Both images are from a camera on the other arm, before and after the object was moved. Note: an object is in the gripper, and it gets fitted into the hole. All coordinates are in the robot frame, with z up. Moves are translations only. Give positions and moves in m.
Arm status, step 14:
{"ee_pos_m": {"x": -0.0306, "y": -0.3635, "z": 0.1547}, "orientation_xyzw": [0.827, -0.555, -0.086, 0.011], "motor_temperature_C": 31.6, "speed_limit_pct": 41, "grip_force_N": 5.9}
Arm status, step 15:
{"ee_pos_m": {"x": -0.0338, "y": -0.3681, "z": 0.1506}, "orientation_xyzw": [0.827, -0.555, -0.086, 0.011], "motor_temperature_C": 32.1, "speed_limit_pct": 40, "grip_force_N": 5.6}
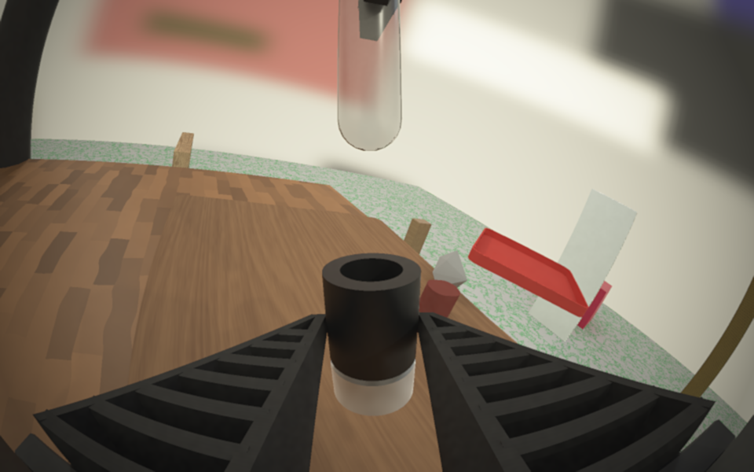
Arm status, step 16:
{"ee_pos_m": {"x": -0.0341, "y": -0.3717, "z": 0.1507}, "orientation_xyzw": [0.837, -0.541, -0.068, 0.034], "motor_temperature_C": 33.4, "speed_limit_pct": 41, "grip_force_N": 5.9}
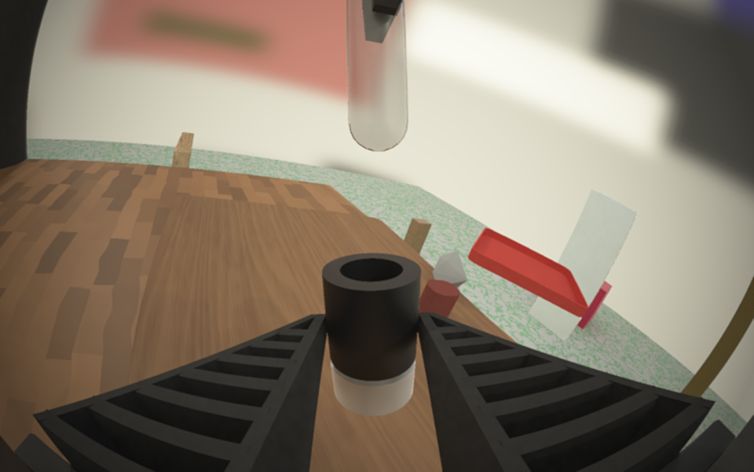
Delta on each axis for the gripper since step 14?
{"x": -0.0035, "y": -0.0082, "z": -0.0040}

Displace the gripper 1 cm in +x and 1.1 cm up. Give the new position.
{"x": -0.0241, "y": -0.3717, "z": 0.1617}
